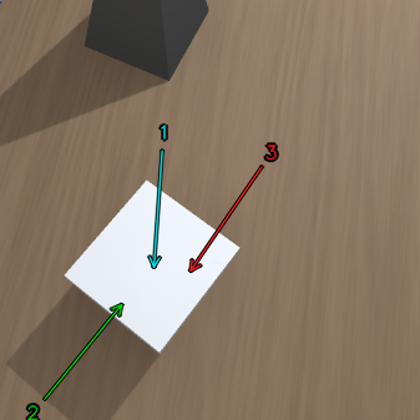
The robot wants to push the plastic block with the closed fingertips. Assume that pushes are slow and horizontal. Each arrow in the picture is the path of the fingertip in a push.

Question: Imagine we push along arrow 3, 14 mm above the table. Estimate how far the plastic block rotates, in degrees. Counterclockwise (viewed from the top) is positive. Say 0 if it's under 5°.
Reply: -21
